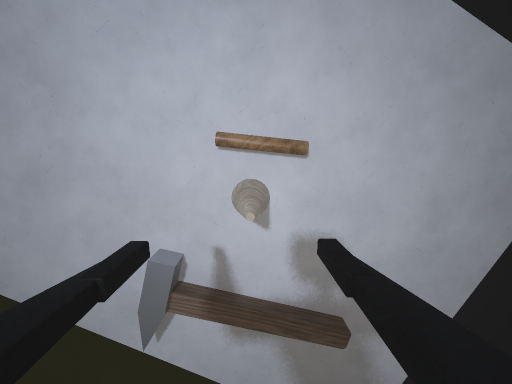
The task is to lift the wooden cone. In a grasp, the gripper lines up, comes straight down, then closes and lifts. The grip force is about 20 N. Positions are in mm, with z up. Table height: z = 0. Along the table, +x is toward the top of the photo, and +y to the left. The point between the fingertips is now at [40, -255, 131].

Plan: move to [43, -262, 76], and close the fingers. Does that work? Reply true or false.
true

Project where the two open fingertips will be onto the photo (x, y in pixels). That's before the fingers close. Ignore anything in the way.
[190, 217] and [304, 215]

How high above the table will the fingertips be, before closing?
76 mm
